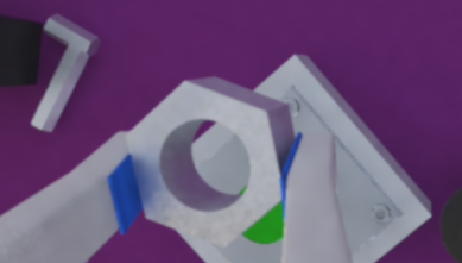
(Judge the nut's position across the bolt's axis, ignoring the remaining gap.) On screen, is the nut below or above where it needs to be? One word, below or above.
above
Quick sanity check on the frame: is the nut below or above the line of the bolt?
Above
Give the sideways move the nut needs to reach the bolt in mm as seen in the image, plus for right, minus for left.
-2.9 mm
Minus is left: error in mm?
2.9 mm
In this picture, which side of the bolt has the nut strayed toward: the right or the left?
It has strayed toward the right.
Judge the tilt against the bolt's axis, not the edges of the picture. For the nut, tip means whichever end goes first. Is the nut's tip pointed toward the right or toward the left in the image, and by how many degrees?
Toward the right, 5°
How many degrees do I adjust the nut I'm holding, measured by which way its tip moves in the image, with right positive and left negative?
-5°
